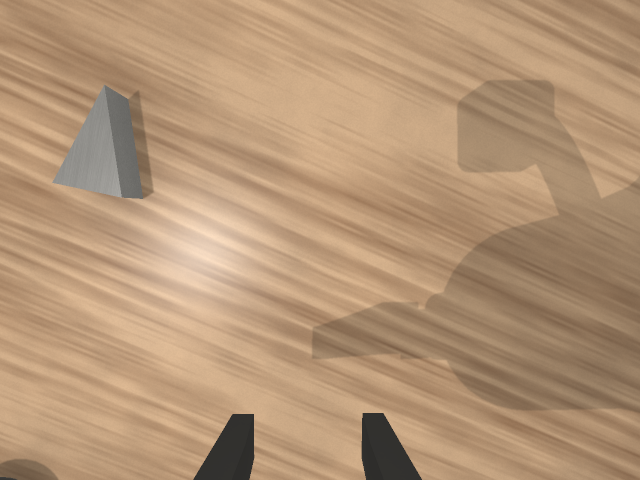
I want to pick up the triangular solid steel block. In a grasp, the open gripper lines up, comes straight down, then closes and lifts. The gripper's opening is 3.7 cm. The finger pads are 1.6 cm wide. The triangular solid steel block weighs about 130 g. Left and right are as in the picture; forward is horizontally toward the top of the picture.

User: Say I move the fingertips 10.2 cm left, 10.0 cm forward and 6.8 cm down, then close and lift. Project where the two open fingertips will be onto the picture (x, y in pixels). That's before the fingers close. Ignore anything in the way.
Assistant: (67, 165) and (142, 166)

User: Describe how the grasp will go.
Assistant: It's held firmly, and lifts cleanly.

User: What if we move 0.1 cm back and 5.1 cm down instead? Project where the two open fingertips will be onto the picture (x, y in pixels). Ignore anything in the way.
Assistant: (270, 372) and (346, 372)
